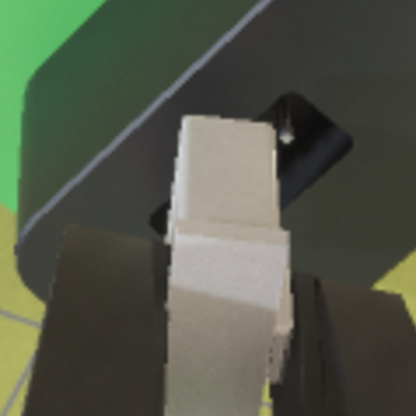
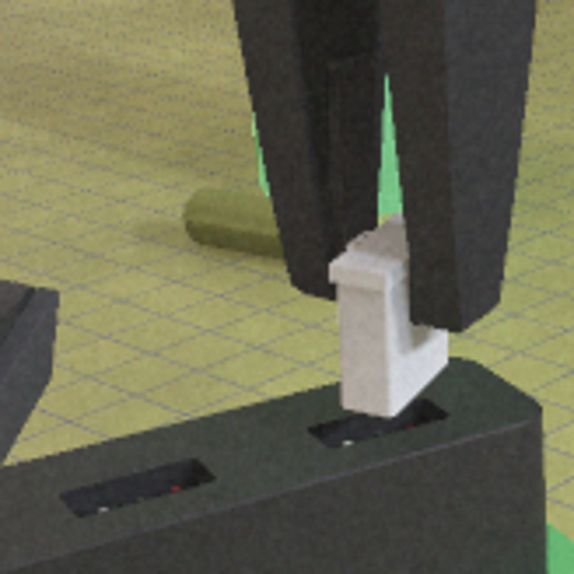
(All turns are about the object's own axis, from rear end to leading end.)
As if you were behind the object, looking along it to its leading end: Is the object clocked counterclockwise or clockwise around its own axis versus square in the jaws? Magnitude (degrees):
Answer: 7° counterclockwise
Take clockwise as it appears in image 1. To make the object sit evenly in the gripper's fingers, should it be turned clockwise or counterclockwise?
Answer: clockwise
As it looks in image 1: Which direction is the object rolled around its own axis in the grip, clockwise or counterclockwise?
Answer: counterclockwise
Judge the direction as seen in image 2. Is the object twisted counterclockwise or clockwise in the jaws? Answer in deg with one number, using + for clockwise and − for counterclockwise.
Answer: -7
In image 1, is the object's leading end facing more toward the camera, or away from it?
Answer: away
